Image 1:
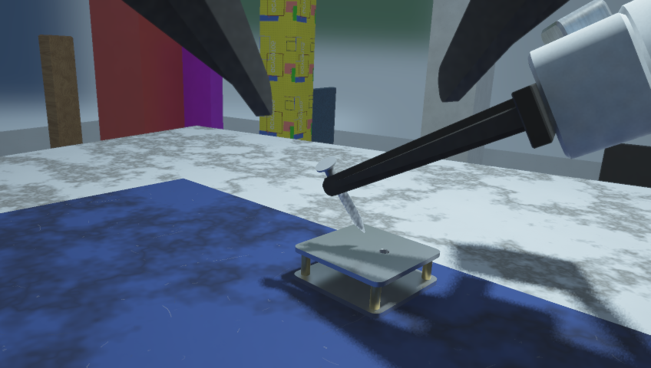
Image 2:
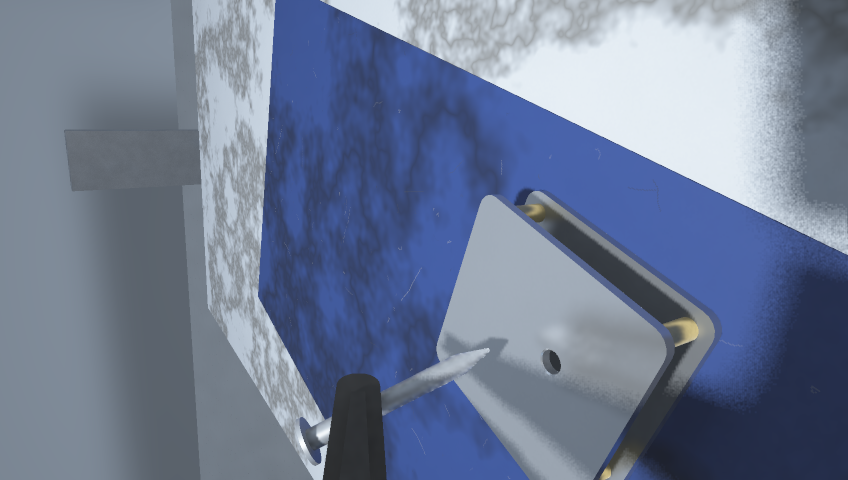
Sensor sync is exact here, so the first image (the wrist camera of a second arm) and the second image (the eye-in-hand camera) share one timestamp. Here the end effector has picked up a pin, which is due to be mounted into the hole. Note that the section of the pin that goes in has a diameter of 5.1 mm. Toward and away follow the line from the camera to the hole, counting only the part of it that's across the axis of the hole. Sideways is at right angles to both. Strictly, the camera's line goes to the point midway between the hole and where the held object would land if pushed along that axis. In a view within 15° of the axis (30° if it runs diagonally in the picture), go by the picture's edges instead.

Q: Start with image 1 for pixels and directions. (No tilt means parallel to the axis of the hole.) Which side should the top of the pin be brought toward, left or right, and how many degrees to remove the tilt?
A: Right, 26°

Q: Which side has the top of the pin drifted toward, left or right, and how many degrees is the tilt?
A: Left, 26°

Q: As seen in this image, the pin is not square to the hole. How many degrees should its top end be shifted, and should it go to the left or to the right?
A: 26 degrees, to the right

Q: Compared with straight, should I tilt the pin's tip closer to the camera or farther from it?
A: Closer to the camera.

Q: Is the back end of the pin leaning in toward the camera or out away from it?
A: toward

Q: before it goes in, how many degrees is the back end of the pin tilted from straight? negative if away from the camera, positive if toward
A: +21°

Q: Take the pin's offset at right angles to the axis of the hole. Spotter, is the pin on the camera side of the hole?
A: No

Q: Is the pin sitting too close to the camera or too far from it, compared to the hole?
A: Too far

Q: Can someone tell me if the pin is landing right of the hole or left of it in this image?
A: It's landing left of it.

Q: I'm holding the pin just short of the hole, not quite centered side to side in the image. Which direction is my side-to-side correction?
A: Rightward.

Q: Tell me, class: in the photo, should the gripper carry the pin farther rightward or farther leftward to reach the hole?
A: It should carry it farther rightward.
